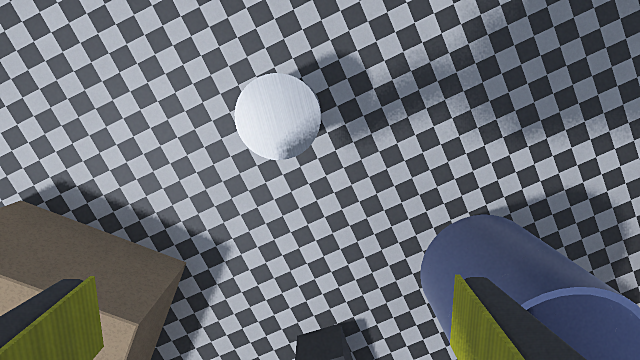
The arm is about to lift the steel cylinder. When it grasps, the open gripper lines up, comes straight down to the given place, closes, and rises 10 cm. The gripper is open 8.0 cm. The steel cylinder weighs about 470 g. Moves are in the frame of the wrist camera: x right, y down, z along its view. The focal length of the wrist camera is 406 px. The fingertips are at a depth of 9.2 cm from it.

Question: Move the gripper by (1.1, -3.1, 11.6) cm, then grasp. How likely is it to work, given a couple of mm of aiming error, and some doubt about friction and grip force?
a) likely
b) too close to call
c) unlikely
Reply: c

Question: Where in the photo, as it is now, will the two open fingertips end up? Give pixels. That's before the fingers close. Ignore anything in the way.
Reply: (244, 178) and (400, 178)
